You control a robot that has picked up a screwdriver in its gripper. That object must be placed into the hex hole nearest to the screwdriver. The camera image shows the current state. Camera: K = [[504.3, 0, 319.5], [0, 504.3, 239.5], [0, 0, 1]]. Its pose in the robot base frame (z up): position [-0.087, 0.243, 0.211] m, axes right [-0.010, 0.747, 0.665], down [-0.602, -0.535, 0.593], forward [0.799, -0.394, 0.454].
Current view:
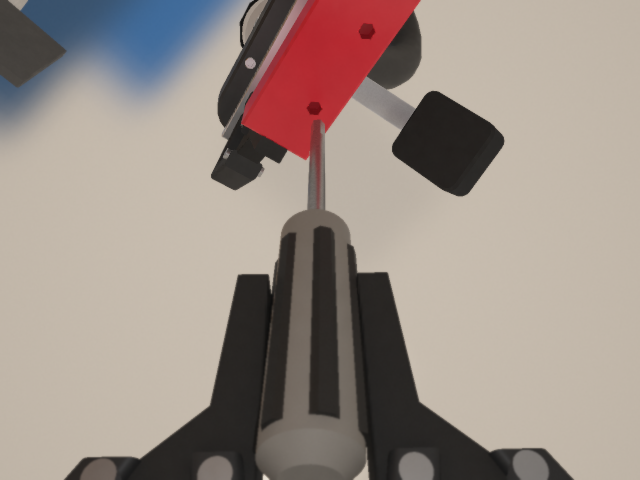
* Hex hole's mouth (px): (314, 108)
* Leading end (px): (317, 125)
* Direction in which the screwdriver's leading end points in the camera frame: [0.01, -0.60, 0.80]
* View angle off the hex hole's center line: 23°
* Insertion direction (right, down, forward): [-0.02, -0.61, 0.79]
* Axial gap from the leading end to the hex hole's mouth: 10.1 mm
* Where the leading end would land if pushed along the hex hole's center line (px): (317, 111)
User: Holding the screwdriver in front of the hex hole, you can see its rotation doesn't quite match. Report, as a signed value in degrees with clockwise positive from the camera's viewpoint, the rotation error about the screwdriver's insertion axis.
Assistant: -11 degrees
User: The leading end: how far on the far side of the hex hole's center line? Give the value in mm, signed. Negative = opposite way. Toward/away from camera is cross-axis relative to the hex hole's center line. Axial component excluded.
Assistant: 1.0
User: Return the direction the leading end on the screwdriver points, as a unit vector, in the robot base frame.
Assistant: [1.00, 0.01, 0.01]
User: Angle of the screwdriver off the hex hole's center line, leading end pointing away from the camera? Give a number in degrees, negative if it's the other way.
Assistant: 1
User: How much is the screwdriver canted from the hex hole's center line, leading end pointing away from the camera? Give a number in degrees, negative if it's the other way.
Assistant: 1
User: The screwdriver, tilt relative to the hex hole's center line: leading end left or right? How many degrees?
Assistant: Right, 1°
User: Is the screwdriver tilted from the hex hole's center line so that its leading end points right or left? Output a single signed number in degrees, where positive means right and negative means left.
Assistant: 1
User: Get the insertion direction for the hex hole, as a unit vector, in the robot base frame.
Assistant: [1.00, 0.00, -0.02]
